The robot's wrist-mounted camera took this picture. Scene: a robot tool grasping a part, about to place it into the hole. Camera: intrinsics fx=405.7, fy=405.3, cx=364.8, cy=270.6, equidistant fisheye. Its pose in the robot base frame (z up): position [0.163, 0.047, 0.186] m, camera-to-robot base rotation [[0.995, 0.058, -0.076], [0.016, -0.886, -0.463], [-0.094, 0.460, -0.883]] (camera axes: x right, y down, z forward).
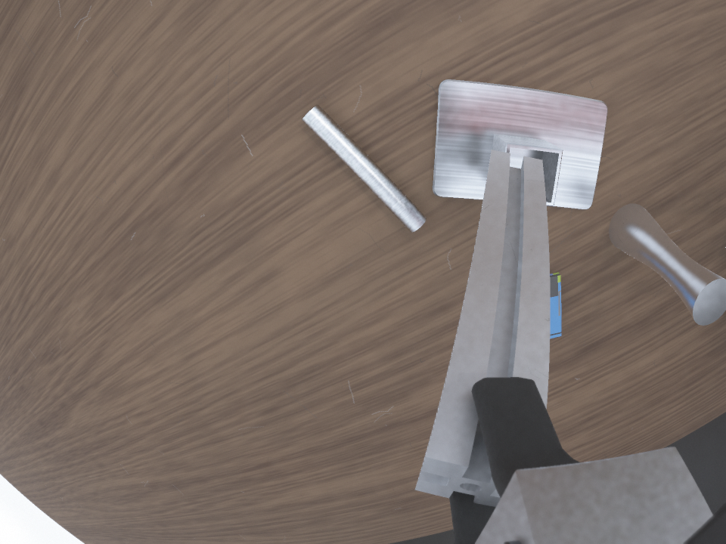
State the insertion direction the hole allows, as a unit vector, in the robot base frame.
[0.00, 0.00, -1.00]

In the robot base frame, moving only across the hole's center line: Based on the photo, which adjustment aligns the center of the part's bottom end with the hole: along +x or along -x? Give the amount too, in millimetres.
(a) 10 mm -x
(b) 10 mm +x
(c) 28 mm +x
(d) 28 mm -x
b

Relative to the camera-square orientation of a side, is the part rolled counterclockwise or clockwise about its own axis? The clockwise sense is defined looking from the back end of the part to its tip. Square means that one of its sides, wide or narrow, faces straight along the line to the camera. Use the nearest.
Clockwise

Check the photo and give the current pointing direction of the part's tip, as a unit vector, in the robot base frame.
[0.23, 0.26, -0.94]

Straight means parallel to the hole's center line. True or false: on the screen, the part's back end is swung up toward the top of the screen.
False

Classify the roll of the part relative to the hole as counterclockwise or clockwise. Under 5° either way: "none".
none

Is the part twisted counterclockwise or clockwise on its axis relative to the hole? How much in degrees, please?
Clockwise, 1°

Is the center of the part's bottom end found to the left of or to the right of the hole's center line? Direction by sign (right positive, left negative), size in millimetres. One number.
-10

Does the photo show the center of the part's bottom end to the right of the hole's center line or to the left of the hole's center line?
Left
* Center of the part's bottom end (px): (512, 177)
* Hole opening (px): (531, 175)
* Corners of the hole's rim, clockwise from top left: (510, 147), (559, 153), (551, 202), (503, 198)
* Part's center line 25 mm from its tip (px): (510, 211)
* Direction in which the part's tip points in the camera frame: [0.32, -0.65, 0.69]
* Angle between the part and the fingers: 23°
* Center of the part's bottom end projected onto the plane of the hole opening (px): (509, 174)
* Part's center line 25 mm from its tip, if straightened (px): (530, 195)
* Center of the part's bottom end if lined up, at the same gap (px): (535, 178)
